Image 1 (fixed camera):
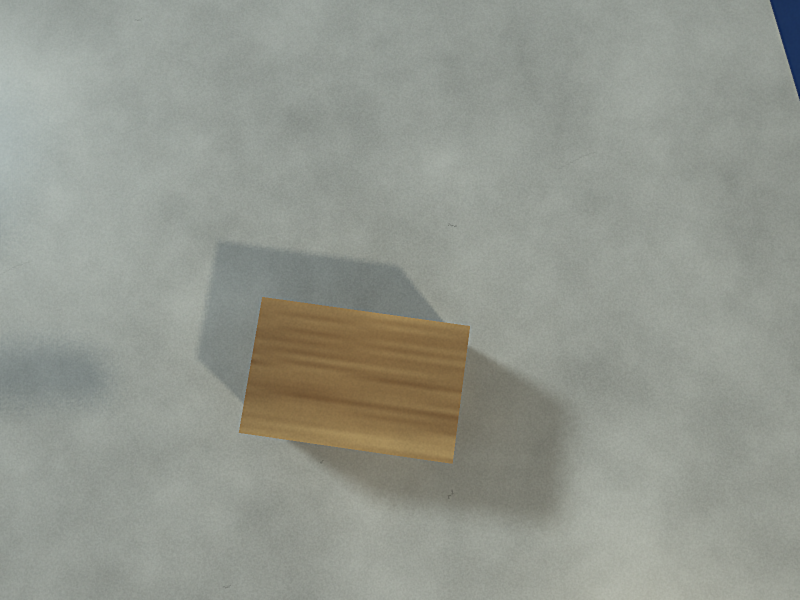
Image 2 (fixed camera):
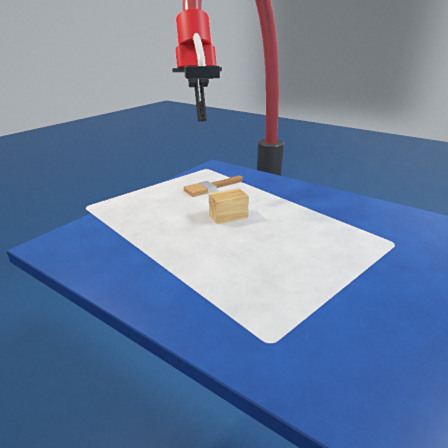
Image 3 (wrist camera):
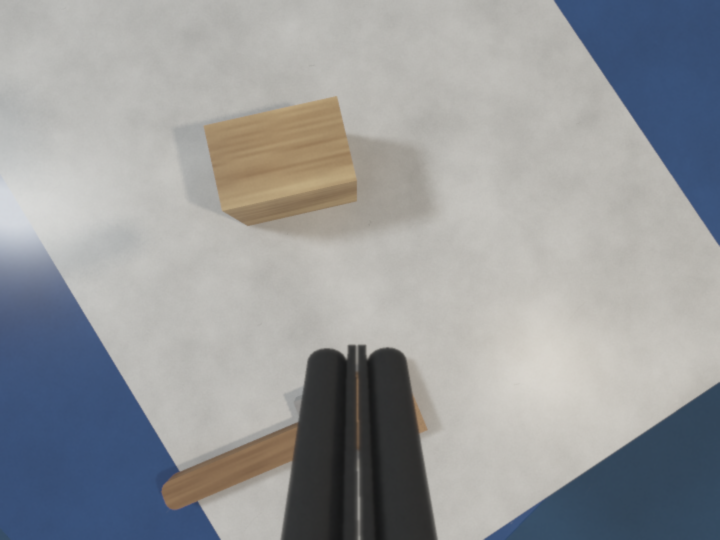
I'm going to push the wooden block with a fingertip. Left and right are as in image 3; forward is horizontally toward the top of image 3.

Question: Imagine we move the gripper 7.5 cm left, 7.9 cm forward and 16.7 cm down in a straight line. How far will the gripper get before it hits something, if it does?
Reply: About 16.3 cm
